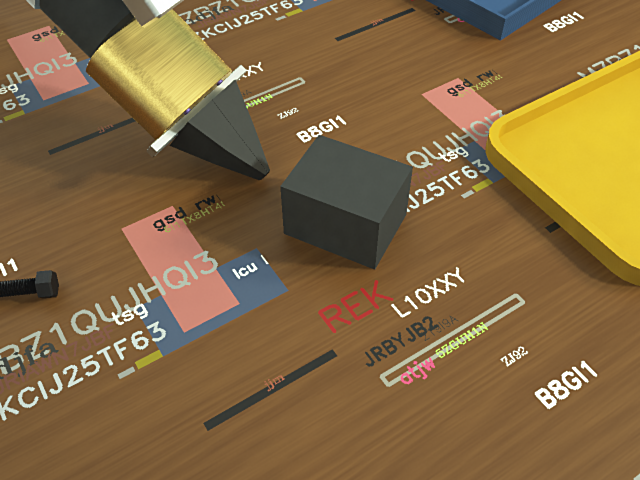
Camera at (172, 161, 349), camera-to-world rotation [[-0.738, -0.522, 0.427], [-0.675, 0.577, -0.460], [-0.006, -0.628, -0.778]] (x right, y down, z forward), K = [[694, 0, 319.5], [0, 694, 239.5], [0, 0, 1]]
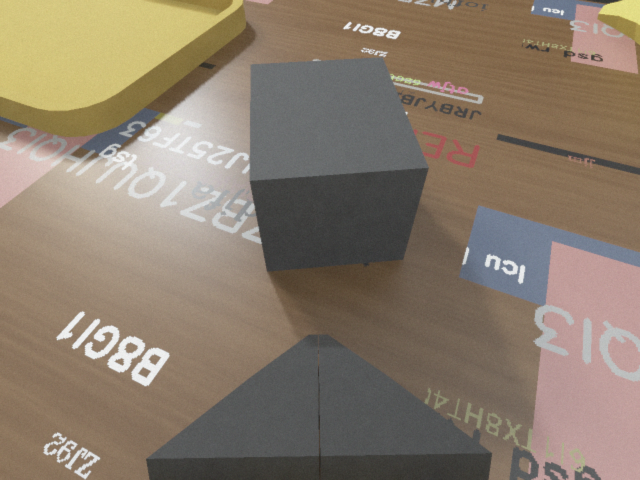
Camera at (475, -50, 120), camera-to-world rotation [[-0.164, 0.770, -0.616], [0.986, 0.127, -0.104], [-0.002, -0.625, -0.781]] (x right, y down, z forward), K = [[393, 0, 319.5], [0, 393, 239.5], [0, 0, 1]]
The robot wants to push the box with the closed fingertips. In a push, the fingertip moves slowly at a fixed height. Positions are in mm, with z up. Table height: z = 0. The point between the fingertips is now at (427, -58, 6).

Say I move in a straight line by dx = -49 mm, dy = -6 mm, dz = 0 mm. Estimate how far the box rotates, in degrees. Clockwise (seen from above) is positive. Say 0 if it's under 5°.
0
